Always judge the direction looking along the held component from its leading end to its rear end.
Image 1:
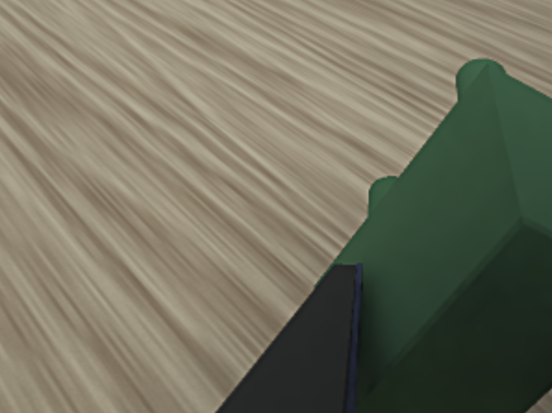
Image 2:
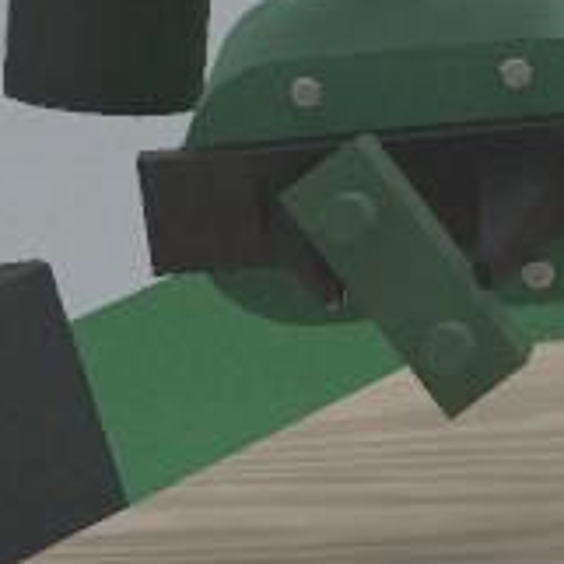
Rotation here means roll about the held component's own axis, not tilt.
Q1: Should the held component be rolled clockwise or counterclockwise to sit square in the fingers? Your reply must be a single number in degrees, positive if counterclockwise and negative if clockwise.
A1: -31.6
